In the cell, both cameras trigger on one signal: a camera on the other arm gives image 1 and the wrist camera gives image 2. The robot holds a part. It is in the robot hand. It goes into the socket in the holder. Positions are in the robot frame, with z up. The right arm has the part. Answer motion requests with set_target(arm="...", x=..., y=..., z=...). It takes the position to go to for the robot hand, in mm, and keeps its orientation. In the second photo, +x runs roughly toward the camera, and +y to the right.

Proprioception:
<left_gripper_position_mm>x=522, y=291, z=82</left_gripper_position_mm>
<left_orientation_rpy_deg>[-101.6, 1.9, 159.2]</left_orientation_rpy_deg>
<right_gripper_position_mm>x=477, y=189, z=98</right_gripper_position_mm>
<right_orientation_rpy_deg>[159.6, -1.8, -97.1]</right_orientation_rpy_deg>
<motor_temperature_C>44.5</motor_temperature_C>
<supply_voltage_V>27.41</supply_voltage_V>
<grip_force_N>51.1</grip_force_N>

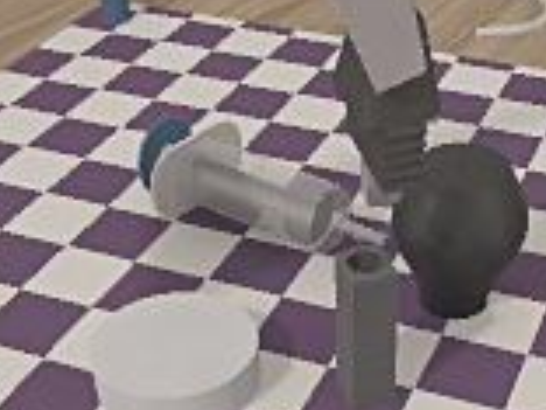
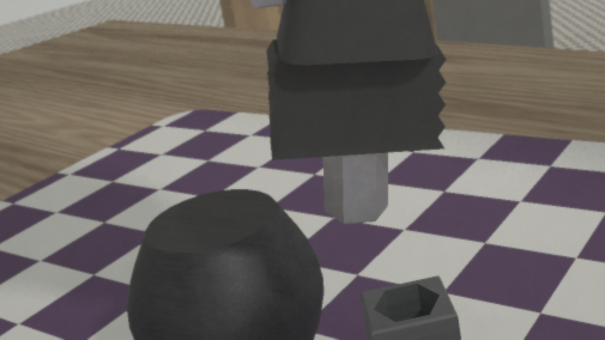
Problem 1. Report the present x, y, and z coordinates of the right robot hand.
x=477, y=189, z=98
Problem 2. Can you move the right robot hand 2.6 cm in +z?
set_target(arm="right", x=477, y=189, z=124)
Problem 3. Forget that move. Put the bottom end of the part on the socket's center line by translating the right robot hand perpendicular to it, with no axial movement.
set_target(arm="right", x=483, y=194, z=98)
